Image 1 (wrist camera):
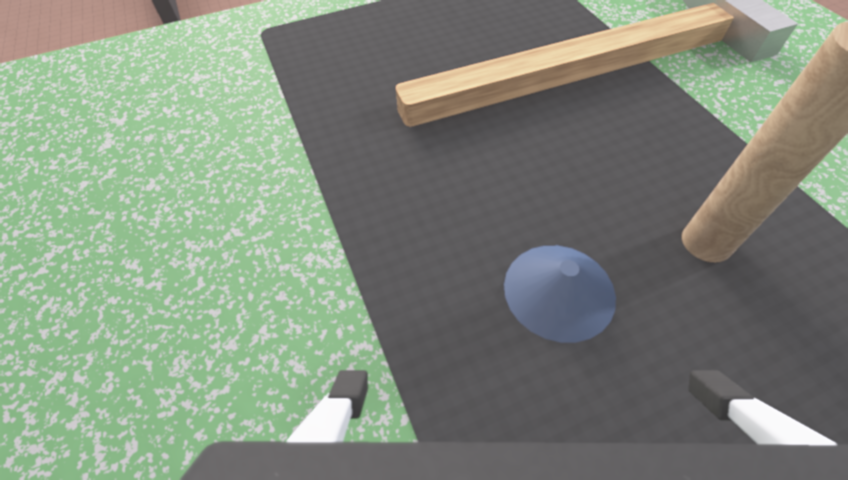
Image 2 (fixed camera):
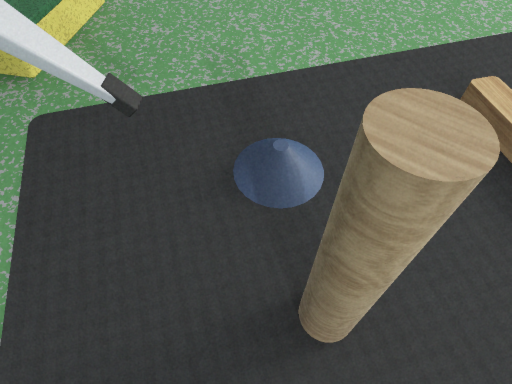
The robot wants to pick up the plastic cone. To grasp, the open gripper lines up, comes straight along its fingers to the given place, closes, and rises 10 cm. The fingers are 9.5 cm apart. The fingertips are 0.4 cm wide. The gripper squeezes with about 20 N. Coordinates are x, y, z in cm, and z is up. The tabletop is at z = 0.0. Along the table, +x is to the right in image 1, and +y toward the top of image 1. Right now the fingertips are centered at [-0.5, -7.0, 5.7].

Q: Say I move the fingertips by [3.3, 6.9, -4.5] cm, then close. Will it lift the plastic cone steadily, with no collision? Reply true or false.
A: false

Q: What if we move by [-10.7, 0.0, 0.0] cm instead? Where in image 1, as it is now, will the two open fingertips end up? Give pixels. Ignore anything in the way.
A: [18, 383] and [327, 383]

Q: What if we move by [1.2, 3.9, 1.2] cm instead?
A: [407, 249] and [702, 248]

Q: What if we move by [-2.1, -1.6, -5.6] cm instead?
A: [327, 469] and [578, 471]

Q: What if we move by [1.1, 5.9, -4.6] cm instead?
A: [413, 283] and [625, 283]

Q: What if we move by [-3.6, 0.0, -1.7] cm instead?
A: [266, 397] and [553, 398]

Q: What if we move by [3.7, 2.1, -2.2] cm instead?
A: [480, 340] and [745, 340]
